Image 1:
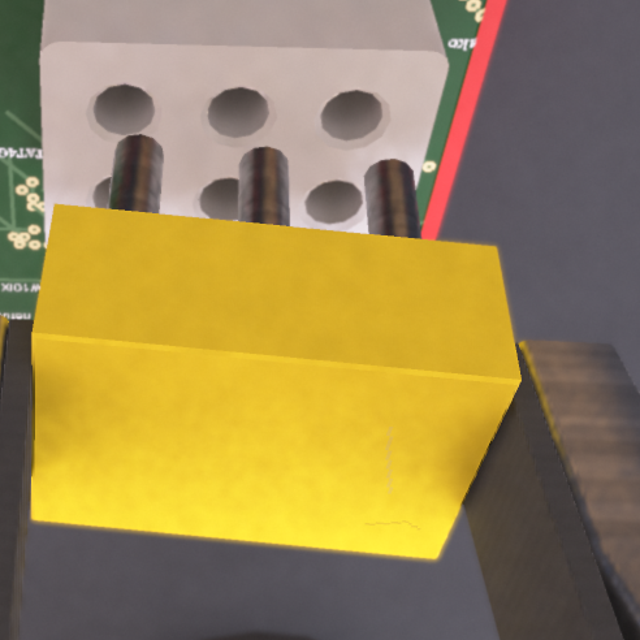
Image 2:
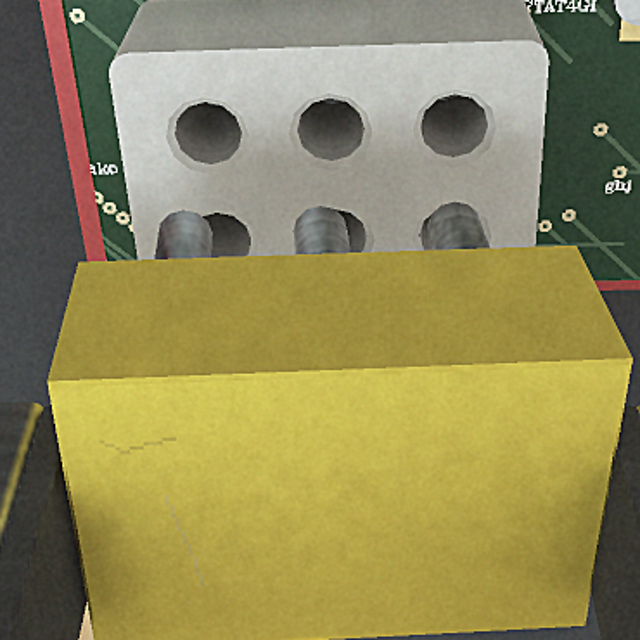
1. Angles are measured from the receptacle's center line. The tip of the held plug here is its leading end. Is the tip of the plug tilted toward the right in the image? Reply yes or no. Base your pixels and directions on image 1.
yes
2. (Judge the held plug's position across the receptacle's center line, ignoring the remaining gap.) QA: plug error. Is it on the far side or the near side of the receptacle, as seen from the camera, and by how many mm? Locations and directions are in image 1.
Near side, 3.5 mm
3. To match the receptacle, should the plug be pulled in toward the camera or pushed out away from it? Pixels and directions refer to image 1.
Pushed out
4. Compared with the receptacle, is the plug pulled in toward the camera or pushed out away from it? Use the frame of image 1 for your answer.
Pulled in
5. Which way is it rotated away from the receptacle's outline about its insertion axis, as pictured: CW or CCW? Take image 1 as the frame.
CW
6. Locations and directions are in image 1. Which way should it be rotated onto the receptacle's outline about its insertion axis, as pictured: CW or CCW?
CCW
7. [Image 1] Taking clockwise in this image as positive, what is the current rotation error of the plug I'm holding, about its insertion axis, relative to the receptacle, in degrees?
+2.0°
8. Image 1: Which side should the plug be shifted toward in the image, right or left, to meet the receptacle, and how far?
Left, 1.8 mm
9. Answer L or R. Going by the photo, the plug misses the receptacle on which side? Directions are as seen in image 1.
R
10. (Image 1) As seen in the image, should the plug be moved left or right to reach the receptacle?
Left
